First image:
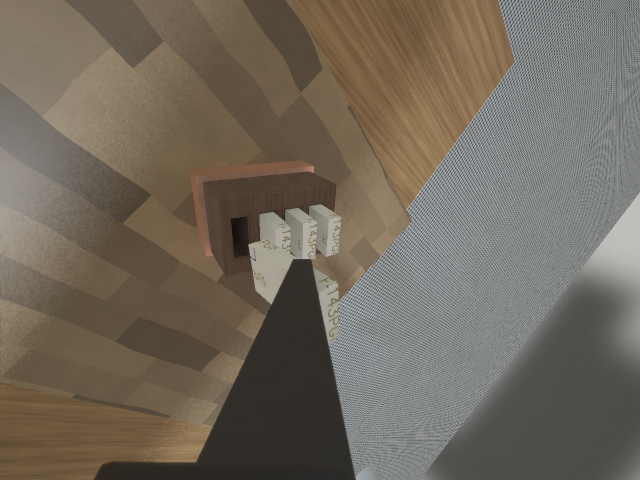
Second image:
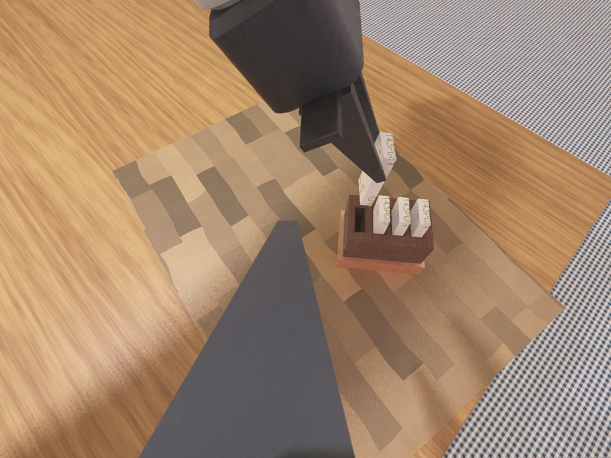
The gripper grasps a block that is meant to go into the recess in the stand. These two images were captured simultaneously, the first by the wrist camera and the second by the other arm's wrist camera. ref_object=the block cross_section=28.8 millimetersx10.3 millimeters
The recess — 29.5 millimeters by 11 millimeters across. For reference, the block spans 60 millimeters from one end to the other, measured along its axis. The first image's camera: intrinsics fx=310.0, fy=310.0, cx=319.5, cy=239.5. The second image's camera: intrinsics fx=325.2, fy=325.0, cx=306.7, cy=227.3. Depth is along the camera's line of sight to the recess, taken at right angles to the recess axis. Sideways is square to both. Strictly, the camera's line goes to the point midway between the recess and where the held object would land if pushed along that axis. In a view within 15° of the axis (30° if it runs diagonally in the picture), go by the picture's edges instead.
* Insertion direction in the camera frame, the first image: [-0.51, -0.41, 0.76]
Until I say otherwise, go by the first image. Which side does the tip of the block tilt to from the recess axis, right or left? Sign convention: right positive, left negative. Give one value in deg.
-9
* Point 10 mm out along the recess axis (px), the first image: [246, 245]
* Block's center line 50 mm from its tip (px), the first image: [315, 305]
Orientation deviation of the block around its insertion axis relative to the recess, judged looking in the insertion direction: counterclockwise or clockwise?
counterclockwise
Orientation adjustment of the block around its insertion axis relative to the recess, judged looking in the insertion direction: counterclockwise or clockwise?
clockwise
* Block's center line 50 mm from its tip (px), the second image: [383, 154]
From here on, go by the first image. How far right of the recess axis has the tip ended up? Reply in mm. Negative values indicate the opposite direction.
-1
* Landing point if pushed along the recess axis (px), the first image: [236, 235]
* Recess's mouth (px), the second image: [360, 218]
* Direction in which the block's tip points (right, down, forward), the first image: [-0.62, -0.30, 0.73]
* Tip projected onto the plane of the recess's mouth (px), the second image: [357, 215]
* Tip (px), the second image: [364, 192]
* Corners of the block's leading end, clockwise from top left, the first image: [248, 244], [265, 238], [271, 283], [255, 290]
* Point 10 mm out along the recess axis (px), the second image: [362, 213]
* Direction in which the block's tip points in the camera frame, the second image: [-0.15, 0.53, 0.84]
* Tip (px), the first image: [260, 265]
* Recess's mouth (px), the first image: [241, 238]
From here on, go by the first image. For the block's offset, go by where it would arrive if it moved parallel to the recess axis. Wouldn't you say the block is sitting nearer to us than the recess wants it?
Yes
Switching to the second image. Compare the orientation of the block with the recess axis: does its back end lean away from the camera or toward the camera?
Away
